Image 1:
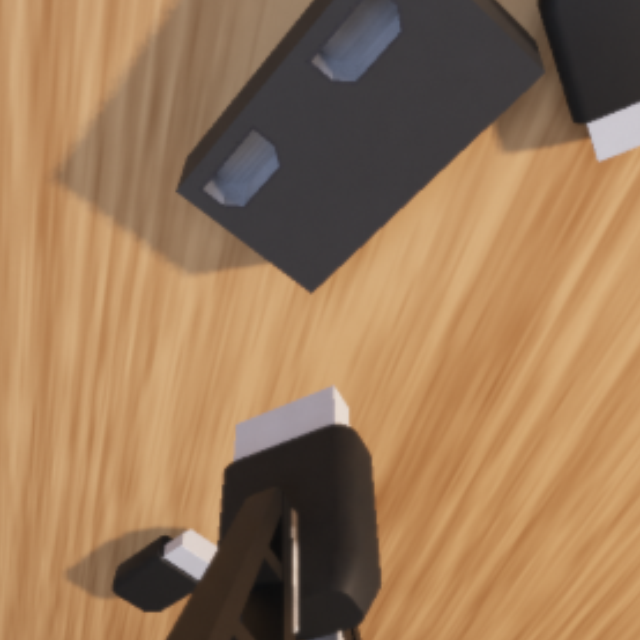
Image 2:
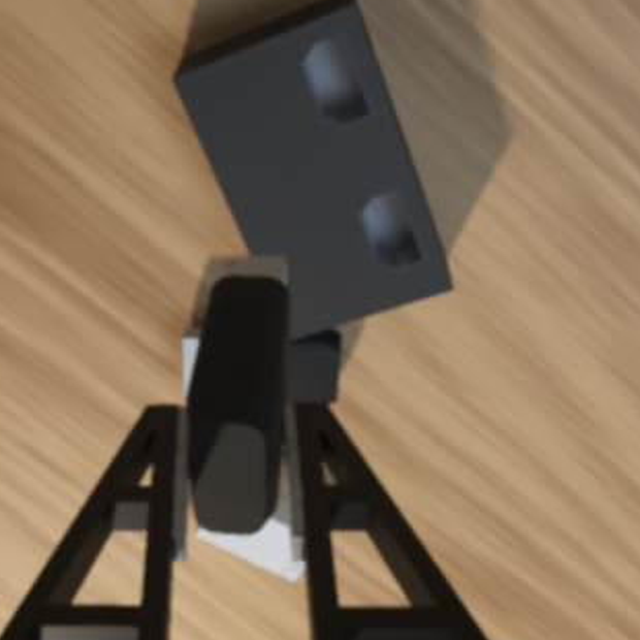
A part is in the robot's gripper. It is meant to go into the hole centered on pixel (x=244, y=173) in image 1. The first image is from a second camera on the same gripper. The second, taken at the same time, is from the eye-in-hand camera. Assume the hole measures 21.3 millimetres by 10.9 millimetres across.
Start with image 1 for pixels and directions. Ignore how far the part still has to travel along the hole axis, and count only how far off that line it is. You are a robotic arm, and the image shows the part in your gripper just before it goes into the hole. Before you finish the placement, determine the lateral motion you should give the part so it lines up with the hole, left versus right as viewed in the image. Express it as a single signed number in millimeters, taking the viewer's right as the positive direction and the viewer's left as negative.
-20 mm
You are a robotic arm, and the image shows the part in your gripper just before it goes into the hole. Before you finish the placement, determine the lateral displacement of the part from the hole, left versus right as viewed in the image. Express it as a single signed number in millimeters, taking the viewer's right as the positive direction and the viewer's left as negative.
+20 mm
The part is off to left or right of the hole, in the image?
Right
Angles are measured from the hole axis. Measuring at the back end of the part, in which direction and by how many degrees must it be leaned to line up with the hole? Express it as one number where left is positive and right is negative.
+3°
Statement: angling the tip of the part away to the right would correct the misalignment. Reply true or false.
true
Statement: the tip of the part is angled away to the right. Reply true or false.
false
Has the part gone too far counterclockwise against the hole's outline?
No
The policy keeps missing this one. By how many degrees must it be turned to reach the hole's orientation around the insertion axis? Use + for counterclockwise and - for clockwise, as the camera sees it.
22°
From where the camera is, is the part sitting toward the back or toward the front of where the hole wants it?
back
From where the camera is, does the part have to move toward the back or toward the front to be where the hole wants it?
front
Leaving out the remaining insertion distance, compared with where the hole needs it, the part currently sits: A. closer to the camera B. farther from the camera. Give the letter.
B
